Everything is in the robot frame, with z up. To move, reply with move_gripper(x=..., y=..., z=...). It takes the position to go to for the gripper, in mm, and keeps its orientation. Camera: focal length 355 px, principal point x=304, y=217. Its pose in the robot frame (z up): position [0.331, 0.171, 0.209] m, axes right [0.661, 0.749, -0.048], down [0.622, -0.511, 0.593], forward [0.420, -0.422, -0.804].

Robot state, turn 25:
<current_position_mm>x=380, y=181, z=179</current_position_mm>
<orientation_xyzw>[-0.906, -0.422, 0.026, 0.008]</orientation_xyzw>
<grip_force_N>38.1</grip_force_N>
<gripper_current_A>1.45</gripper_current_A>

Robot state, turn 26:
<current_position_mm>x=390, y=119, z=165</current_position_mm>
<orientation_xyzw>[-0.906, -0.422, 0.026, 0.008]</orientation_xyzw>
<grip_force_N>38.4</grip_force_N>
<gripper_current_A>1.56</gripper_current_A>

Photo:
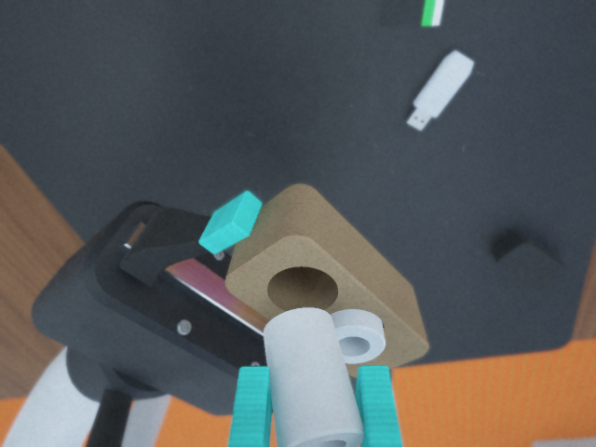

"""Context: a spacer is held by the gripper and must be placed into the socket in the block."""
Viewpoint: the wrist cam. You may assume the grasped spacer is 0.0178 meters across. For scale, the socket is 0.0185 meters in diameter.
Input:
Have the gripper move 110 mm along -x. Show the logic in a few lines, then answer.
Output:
Now at x=390, y=119, z=165
Move by x=-110, y=0, z=0
x: 390 - 110 = 280
y: 119 + 0 = 119
z: 165 + 0 = 165
=> move_gripper(x=280, y=119, z=165)

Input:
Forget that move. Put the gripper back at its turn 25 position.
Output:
move_gripper(x=380, y=181, z=179)
